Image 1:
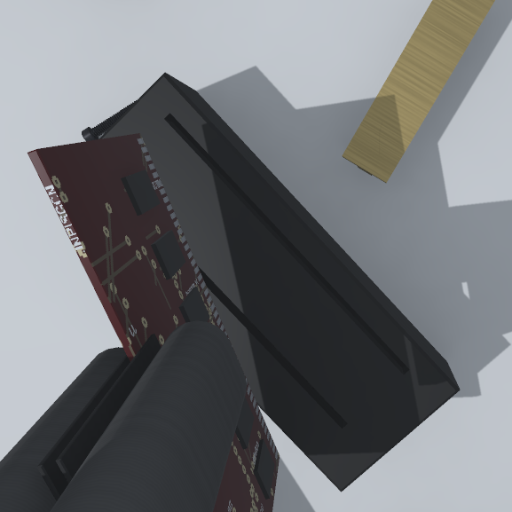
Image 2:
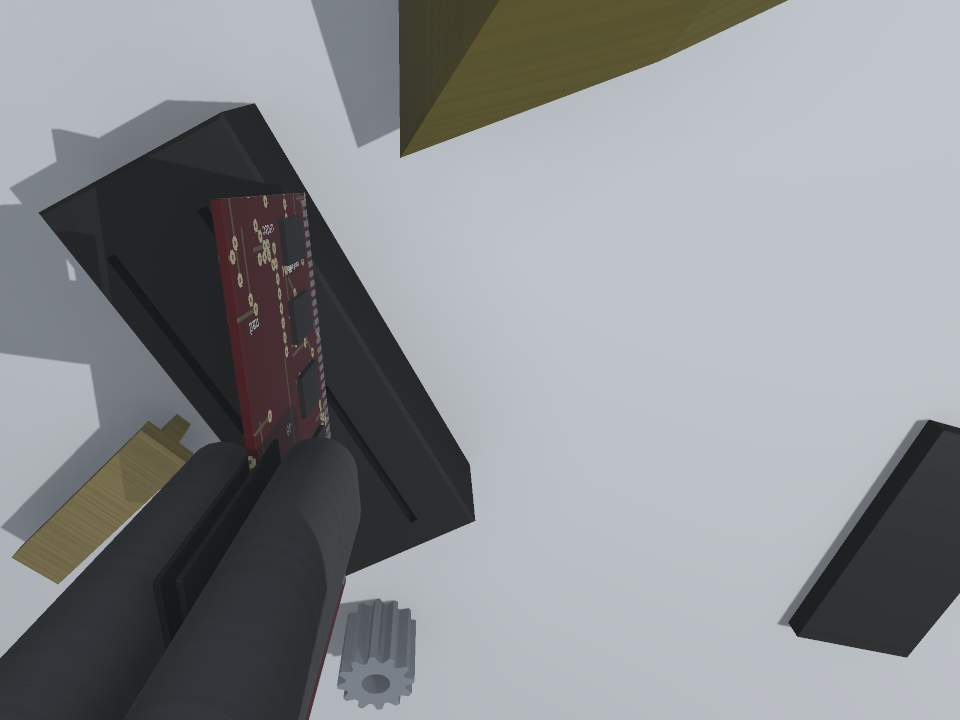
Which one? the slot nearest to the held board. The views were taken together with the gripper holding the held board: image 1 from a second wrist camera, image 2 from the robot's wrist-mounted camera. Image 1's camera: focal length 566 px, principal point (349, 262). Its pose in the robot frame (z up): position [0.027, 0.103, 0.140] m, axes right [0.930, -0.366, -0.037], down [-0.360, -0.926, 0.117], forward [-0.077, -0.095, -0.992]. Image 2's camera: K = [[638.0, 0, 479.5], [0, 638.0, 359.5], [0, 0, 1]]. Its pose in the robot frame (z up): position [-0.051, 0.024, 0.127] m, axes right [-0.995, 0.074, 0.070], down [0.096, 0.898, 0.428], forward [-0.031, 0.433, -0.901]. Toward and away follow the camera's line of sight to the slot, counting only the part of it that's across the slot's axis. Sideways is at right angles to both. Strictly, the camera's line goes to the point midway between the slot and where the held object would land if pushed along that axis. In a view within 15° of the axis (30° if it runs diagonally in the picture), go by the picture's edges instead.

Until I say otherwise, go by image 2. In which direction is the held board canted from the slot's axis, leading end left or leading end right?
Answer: Right

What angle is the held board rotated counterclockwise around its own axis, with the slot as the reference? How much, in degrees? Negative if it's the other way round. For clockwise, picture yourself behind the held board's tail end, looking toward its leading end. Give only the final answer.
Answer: -24

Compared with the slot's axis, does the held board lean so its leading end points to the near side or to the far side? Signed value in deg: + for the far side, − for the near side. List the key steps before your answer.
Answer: If it were straight, the held board would be seen about 31° from end-on
It's seen about 22° from end-on
Its tail end leans 31 - 22 = 9° to the near side, so its leading end points to the far side
Final answer: 9
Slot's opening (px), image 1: (228, 303)
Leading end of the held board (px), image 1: (213, 308)
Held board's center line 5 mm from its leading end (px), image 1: (209, 316)
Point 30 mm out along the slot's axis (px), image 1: (192, 330)
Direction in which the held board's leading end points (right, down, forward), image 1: [-0.04, -0.27, 0.96]
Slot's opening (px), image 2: (321, 384)
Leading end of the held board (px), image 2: (323, 403)
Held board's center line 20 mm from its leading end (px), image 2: (303, 438)
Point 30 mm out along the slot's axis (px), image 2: (296, 458)
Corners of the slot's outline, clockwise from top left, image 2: (202, 218), (211, 213), (414, 515), (407, 518)
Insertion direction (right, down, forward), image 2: [-0.07, -0.43, 0.90]
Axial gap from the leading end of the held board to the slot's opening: 7.8 mm
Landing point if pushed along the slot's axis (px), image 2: (328, 386)
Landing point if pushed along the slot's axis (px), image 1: (221, 302)

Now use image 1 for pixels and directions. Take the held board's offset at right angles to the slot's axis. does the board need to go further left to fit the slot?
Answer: no

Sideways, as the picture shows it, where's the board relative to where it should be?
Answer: Too far left
